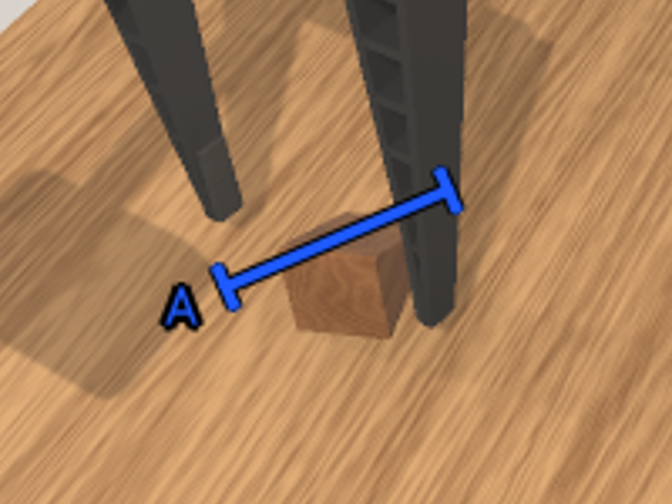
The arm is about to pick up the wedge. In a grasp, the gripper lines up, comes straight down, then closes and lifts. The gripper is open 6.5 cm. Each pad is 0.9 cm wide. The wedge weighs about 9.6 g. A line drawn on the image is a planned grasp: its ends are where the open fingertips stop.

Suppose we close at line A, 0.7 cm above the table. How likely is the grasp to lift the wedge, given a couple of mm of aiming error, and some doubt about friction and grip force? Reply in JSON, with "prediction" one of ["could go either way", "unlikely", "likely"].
{"prediction": "unlikely"}
